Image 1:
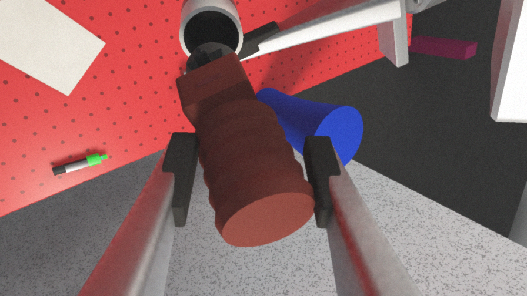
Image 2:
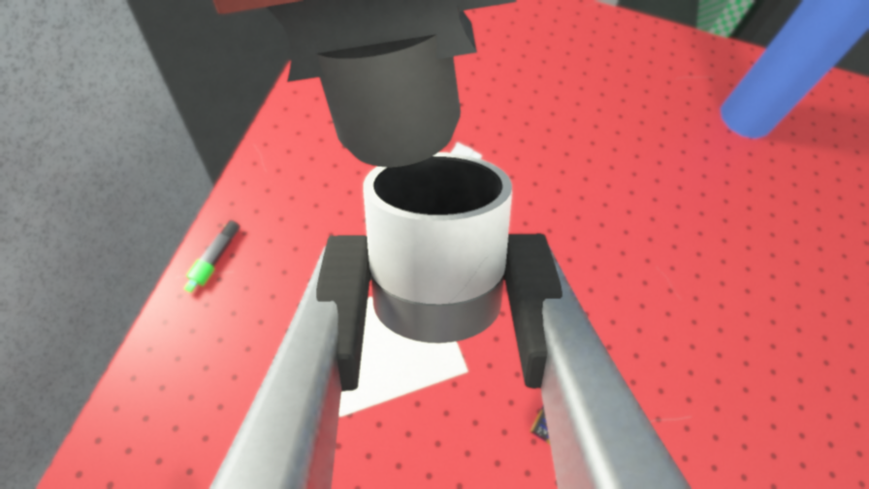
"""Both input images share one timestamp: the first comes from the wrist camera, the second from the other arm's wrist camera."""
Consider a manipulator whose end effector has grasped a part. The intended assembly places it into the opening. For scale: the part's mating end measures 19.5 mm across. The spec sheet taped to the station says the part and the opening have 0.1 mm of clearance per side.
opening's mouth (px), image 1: [211, 38]
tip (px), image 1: [210, 62]
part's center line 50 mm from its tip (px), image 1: [248, 162]
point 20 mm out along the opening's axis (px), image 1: [213, 64]
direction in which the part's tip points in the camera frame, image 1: [-0.31, -0.72, 0.62]
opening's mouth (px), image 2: [437, 182]
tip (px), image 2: [402, 138]
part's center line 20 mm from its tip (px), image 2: [373, 8]
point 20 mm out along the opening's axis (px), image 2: [438, 53]
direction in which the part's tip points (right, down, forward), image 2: [0.15, 0.76, 0.64]
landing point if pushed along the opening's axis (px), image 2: [403, 174]
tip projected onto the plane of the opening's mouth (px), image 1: [210, 54]
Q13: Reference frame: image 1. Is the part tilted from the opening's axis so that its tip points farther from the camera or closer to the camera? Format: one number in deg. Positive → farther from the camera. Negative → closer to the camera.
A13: -6
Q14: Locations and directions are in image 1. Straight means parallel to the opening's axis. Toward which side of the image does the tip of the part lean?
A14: Left
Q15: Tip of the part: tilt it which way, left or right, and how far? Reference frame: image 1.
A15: 9° to the right
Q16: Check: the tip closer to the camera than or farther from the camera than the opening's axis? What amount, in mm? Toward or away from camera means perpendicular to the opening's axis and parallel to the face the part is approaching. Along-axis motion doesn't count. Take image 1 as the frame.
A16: farther, 6 mm
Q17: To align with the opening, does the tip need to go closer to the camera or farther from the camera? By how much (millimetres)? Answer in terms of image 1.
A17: closer, 6 mm
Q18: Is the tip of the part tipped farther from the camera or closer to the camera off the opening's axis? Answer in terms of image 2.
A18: farther
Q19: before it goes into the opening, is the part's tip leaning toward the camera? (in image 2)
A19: no
